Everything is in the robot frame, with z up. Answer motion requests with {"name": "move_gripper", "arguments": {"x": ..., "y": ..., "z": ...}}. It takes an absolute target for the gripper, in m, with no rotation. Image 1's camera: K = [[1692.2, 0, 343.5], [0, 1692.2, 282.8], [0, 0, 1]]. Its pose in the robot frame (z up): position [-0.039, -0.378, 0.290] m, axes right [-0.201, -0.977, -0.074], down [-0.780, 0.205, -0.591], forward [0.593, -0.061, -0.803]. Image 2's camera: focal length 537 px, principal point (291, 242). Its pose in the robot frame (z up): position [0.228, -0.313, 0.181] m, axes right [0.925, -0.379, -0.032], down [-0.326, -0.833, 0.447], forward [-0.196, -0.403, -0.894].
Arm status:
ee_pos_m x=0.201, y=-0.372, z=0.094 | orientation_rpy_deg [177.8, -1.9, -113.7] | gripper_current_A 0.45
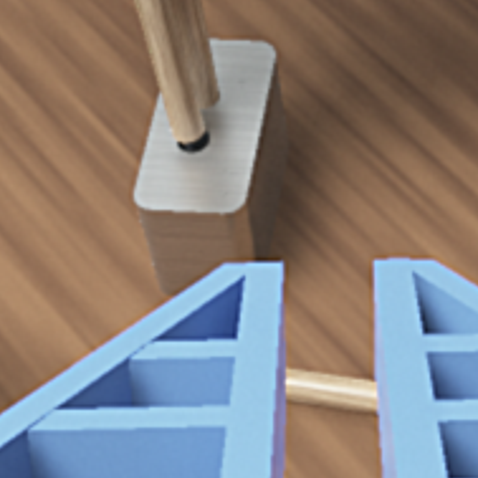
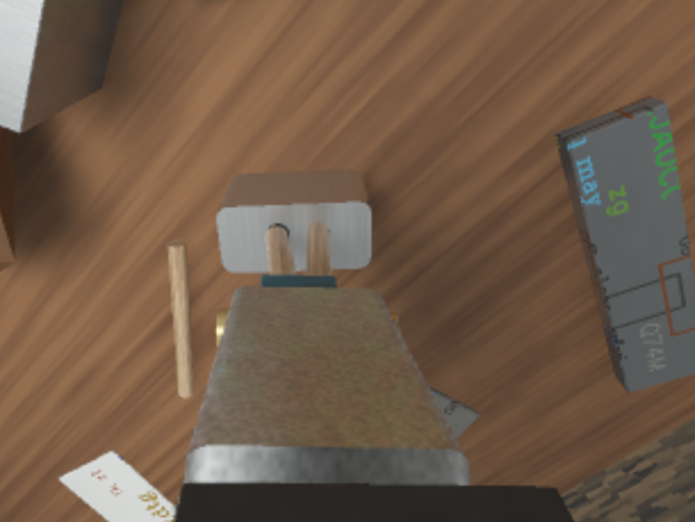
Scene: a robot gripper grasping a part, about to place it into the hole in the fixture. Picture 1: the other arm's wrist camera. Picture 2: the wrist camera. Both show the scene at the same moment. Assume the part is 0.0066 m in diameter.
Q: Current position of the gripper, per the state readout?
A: x=0.201, y=-0.372, z=0.094
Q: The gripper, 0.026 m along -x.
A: {"name": "move_gripper", "arguments": {"x": 0.175, "y": -0.372, "z": 0.094}}
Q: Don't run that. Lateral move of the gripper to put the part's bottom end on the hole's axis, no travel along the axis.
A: {"name": "move_gripper", "arguments": {"x": 0.201, "y": -0.373, "z": 0.094}}
